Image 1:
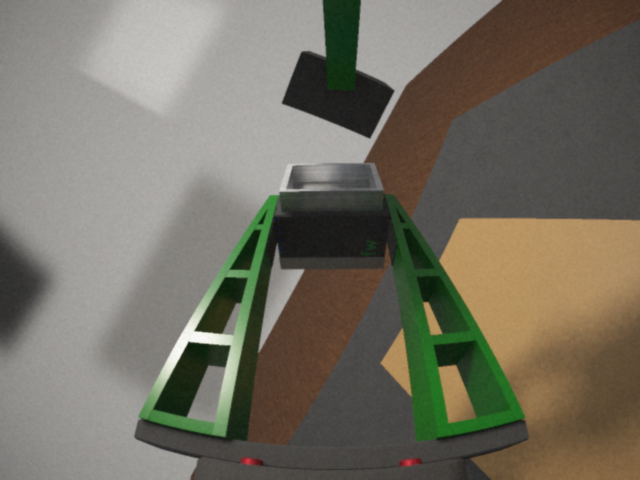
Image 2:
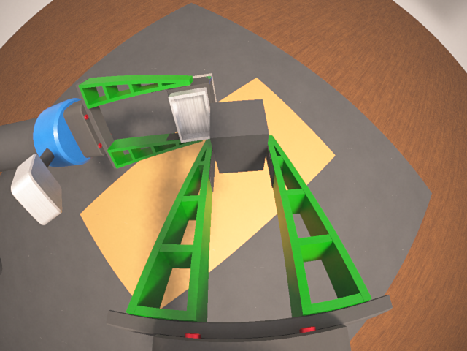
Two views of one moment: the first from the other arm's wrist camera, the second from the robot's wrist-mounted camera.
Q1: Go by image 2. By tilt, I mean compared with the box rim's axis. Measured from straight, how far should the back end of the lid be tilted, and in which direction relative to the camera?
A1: 23°, toward the camera

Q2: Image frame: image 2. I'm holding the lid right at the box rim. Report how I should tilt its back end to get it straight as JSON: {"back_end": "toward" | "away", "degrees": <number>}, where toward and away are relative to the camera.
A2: {"back_end": "toward", "degrees": 23}

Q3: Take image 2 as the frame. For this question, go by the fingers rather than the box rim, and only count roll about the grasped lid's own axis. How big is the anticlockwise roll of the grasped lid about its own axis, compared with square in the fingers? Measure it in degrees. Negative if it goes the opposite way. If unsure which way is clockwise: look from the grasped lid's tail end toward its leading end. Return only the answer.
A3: 0

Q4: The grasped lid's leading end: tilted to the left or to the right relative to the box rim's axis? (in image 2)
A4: left

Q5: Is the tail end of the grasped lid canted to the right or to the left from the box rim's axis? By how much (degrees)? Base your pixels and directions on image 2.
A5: right, 5°

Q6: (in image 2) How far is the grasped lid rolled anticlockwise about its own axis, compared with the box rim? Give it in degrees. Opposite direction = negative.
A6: -2

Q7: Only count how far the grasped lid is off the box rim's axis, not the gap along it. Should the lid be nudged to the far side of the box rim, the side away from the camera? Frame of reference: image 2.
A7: Yes

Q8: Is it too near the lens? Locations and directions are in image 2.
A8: Yes
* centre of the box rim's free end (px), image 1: x=331, y=175
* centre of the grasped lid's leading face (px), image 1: x=327, y=113
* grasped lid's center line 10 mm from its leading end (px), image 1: x=335, y=96
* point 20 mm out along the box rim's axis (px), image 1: x=330, y=130
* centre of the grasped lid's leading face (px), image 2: x=237, y=123
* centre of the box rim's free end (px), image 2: x=191, y=118
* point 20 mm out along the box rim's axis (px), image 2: x=188, y=131
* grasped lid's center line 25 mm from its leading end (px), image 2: x=240, y=154
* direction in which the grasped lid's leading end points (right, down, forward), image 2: [-0.05, -0.91, 0.42]
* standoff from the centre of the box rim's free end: 19 mm
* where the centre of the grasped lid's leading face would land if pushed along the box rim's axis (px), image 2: x=236, y=111
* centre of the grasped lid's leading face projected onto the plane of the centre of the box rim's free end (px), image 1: x=328, y=148

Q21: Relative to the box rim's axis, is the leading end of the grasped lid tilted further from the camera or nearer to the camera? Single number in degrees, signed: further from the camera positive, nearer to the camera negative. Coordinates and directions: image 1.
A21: 1
